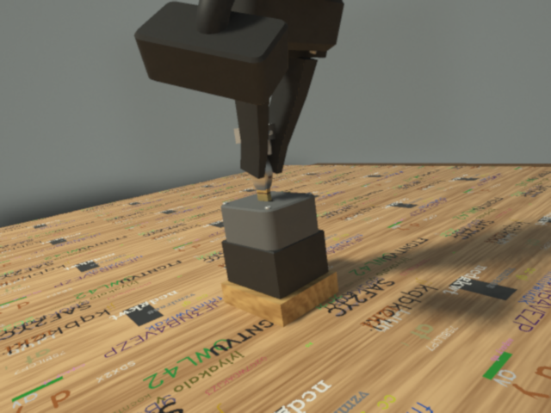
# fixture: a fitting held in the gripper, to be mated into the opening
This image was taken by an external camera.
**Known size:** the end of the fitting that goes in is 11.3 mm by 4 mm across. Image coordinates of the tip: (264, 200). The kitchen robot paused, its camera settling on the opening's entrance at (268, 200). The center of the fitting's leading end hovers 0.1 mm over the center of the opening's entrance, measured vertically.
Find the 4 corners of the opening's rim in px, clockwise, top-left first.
(261, 200), (265, 199), (275, 200), (271, 201)
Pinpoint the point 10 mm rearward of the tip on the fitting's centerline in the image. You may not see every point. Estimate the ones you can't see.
(263, 187)
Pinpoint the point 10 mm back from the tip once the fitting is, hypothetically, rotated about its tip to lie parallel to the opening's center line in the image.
(263, 187)
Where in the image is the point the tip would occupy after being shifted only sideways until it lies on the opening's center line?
(268, 200)
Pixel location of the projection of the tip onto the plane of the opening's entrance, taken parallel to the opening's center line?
(264, 200)
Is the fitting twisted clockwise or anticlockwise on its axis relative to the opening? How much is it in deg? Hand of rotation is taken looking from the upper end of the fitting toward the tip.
Can't tell exactly from this view: somewhere between 13° clockwise and 19° anticlockwise. I'd look again from closer, or from another side.
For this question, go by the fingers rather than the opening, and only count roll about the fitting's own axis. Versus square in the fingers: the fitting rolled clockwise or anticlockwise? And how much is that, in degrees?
Hard to tell from this view: somewhere between 20° clockwise and 12° anticlockwise. A closer look or another angle would help.
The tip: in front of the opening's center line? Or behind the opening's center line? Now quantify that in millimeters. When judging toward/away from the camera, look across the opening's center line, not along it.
Hard to tell from this view: probably between 8.0 mm in front and 8.0 mm behind. A closer look or another angle would help.
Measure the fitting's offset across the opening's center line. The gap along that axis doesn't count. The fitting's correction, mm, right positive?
2.9 mm
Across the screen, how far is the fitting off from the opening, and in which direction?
2.9 mm to the left
